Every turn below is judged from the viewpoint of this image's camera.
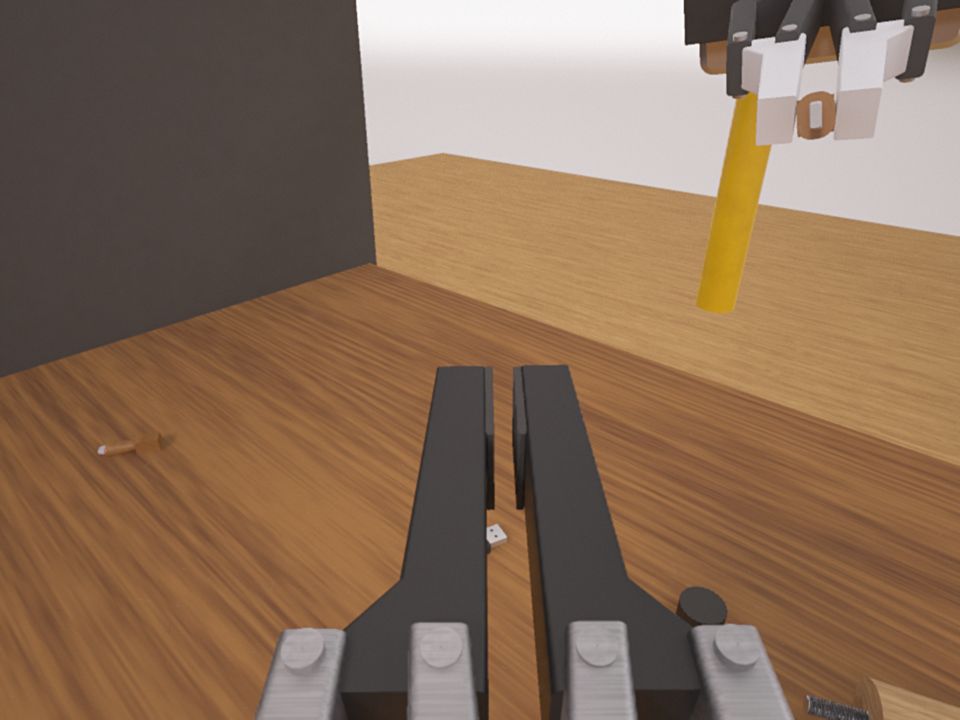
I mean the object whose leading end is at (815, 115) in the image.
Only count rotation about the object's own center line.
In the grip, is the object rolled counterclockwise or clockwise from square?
counterclockwise
